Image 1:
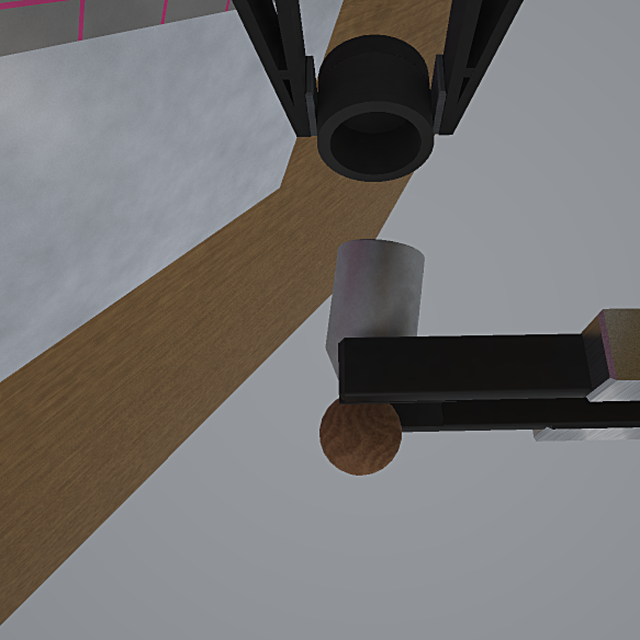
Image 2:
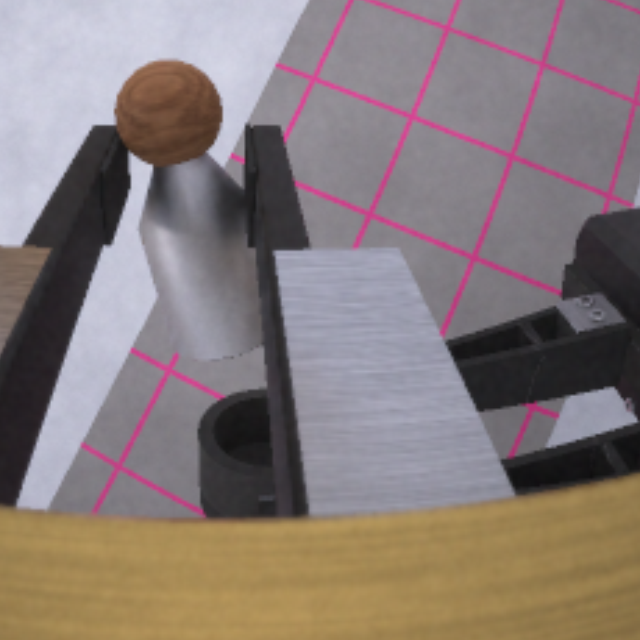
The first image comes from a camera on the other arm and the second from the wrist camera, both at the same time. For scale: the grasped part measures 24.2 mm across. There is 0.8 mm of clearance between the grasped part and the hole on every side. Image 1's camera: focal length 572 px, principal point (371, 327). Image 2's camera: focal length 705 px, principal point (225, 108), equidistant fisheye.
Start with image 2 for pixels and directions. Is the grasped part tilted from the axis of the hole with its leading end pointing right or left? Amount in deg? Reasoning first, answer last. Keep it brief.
Leading end at (227, 333)
50 mm back along its center line: (167, 111)
If it were straight, that would be at (227, 111)
The difference has a component of 62.3 px left
At about 5.12 px/mm, that's 62.3 / 5.12 = 12.2 mm
Its back end leans asin(12.2 / 50) = 14° that way, so its leading end points right
So: right, 14°
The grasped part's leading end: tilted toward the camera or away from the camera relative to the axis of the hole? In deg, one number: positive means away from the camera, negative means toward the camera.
-7
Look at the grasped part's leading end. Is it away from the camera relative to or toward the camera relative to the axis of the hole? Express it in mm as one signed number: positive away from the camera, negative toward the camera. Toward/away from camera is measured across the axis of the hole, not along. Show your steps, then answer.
Image 2: leading end at (227, 333), hole at (267, 430)
Image 1: leading end at (381, 252), hole at (375, 145)
Let g be the gap along the axis, d the offset away from image 2's camera, and s the offset to the right in image 2
s ≈ -9.5 mm
In image 2 it looks 20.7 mm out along the axis: 0.75 g + 0.66 d + 0.02 s = 20.7
In image 1 it looks 0.6 mm across the axis (right is positive): -1.0 d + 0.09 s = 0.6
Solving: g = 29.1 mm, d = -1.5 mm
So: -1.5
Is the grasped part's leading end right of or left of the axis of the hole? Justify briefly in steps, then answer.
Leading end at (227, 333), hole at (267, 430)
Gap along the axis ≈ 29.4 mm
Pushed straight in, it lands at (227, 433)
Its miss has a component of 40.0 px left
Scale that way ≈ 4.21 px/mm
Offset = 40.0 / 4.21 = 9.5 mm
So: left
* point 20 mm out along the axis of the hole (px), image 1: (377, 204)
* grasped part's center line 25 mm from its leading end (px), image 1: (371, 341)
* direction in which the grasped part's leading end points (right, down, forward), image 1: [0.11, -0.98, 0.16]
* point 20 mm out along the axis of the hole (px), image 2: (269, 364)
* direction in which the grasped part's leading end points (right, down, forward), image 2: [0.24, 0.96, 0.13]
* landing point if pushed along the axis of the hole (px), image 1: (378, 167)
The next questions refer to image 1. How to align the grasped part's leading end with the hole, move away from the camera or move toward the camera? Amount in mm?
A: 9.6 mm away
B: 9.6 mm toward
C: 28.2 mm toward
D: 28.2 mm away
B
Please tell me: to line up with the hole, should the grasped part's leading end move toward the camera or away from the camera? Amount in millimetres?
toward, 9.6 mm
